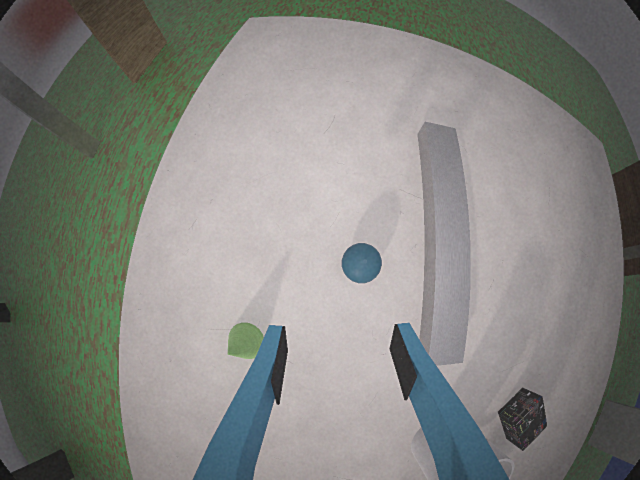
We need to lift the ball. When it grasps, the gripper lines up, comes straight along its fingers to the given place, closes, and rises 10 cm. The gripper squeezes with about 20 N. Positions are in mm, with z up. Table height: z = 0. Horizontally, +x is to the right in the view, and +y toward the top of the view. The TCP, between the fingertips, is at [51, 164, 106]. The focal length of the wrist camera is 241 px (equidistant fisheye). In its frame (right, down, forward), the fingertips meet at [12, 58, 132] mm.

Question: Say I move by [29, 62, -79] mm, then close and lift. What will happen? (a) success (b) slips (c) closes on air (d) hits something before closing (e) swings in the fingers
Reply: a
